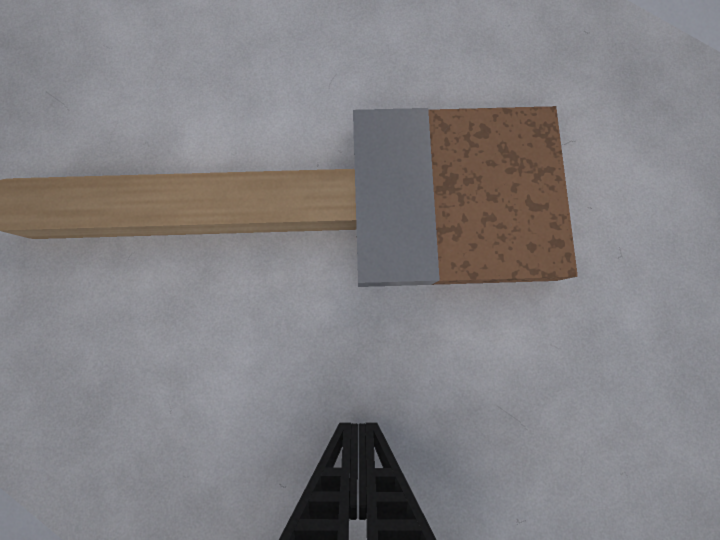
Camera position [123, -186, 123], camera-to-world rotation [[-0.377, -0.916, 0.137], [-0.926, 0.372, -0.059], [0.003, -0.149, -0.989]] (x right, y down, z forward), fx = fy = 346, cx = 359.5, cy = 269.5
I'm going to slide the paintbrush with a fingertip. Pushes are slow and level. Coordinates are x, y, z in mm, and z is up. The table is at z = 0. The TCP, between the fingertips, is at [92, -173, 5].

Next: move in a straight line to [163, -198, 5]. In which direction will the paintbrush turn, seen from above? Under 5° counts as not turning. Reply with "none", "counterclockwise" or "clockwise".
none
